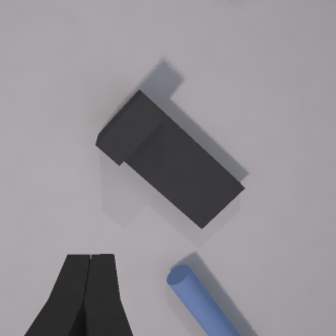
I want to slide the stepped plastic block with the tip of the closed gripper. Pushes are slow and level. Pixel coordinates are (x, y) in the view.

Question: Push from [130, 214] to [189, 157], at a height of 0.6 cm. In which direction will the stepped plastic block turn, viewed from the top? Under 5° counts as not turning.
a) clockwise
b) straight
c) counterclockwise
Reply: c
